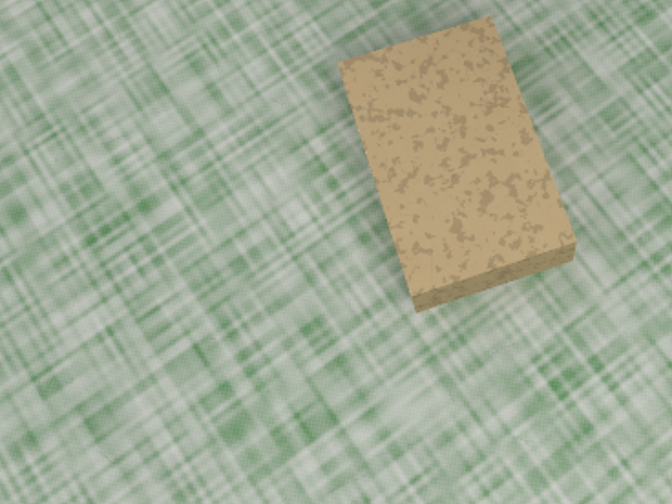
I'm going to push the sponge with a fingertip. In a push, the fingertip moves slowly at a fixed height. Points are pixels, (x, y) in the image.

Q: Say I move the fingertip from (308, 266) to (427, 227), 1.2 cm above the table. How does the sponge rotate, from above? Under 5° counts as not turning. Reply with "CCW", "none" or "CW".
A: CCW
